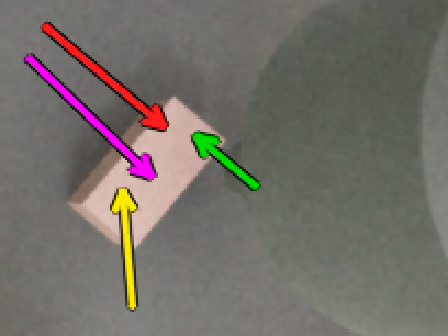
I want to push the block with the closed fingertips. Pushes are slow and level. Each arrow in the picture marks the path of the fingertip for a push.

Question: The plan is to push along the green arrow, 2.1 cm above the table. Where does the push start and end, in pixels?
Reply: From (255, 185) to (196, 136)

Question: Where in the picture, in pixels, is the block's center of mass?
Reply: (141, 173)

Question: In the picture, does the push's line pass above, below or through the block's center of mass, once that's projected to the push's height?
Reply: Above it

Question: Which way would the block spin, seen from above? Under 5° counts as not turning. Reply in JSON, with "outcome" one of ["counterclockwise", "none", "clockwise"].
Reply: {"outcome": "counterclockwise"}
